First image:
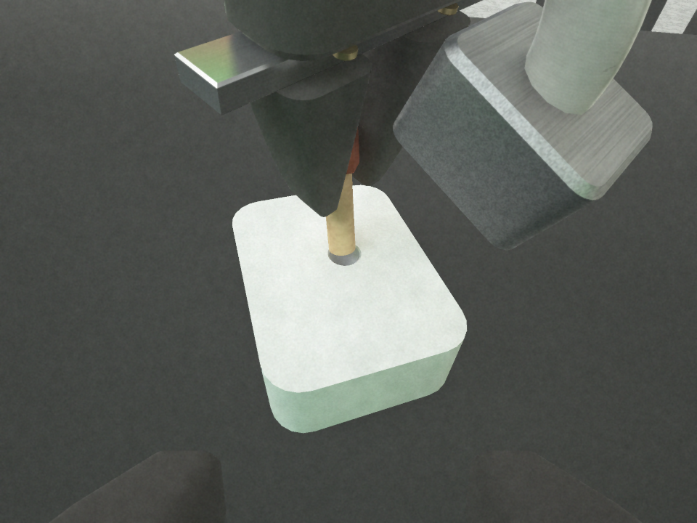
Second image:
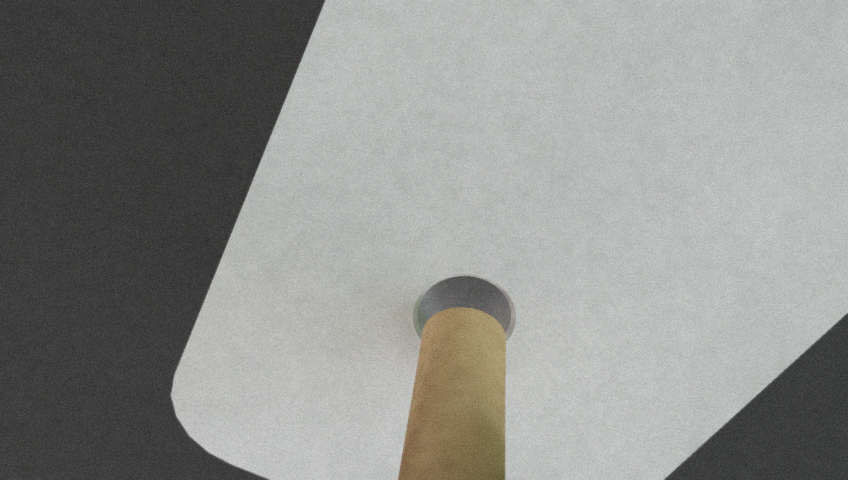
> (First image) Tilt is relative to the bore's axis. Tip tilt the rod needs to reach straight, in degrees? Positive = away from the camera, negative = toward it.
+10°
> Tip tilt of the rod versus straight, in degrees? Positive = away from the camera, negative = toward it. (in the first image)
-10°
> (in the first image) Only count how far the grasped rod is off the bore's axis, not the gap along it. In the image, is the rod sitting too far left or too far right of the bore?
Left
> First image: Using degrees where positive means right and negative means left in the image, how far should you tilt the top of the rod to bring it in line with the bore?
5°
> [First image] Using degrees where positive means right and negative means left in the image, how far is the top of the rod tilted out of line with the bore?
-5°
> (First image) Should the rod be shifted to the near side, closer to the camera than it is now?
Yes
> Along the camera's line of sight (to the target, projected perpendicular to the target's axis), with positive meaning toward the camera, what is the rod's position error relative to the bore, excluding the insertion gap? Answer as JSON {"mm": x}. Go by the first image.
{"mm": -0.9}
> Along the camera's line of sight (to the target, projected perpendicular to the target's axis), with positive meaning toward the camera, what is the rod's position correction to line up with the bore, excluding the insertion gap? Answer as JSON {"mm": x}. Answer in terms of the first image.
{"mm": 0.9}
